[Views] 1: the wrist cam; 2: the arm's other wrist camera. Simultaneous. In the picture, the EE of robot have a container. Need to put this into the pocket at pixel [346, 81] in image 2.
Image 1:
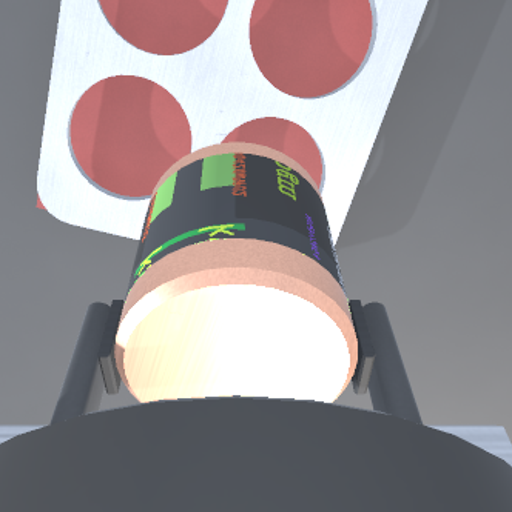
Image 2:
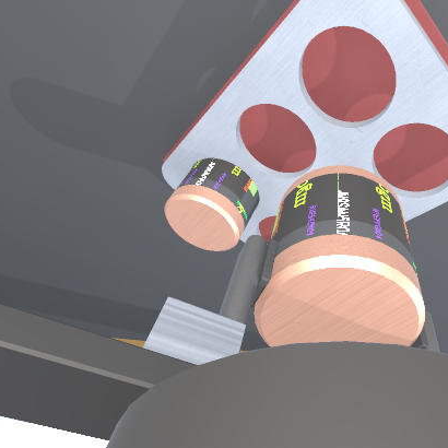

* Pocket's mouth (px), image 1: (267, 177)
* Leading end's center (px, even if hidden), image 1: (236, 221)
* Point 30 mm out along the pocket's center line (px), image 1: (279, 197)
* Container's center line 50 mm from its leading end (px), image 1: (236, 361)
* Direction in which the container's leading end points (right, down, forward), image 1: [0.00, -0.64, 0.77]
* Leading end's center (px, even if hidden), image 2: (340, 220)
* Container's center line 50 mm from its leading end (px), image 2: (339, 320)
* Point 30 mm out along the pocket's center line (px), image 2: (333, 112)
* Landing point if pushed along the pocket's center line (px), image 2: (371, 116)
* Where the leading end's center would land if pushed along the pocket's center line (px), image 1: (220, 160)
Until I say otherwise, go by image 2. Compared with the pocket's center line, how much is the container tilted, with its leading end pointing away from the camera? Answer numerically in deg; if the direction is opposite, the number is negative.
13
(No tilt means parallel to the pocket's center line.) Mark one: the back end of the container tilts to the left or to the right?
right
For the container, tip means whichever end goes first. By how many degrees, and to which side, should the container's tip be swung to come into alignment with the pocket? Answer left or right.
8 degrees, right
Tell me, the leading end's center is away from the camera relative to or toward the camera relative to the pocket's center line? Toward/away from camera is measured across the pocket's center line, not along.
Away
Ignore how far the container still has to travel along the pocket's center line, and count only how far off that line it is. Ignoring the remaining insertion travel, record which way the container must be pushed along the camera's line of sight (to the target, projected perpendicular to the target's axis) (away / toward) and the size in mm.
Toward, 11 mm
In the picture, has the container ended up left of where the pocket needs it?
No
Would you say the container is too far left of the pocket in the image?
No
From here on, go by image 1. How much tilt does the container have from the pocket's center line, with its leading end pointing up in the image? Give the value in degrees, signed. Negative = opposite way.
15
